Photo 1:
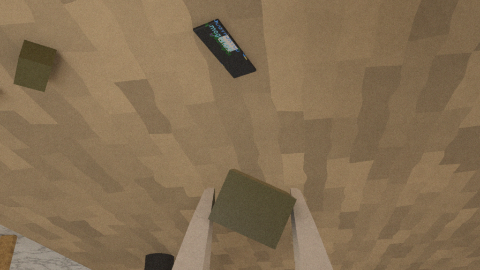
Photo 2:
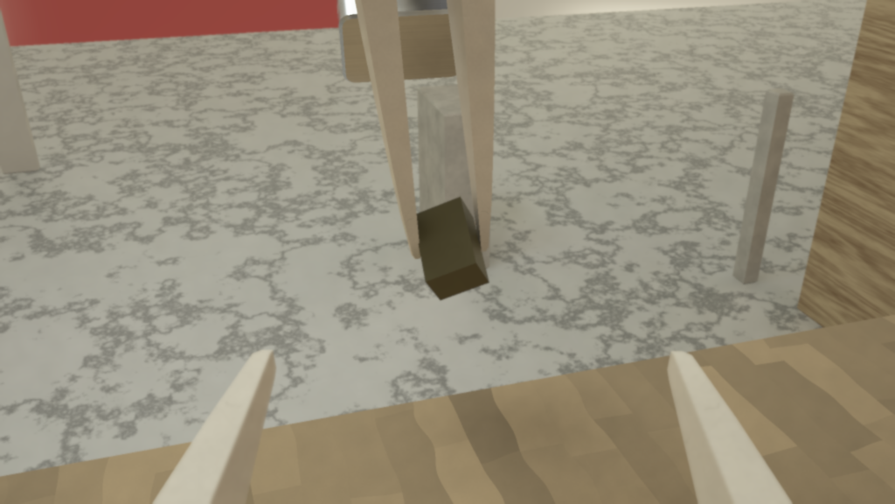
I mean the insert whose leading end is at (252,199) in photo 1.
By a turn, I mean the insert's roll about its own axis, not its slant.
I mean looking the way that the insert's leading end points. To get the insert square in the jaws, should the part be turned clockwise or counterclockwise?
counterclockwise
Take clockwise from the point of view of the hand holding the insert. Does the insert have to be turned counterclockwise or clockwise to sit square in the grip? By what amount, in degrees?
counterclockwise, 24 degrees
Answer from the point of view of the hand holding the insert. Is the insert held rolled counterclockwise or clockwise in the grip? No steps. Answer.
clockwise
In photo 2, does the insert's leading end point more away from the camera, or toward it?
toward
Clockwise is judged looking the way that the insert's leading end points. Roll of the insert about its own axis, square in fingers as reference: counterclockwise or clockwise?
clockwise
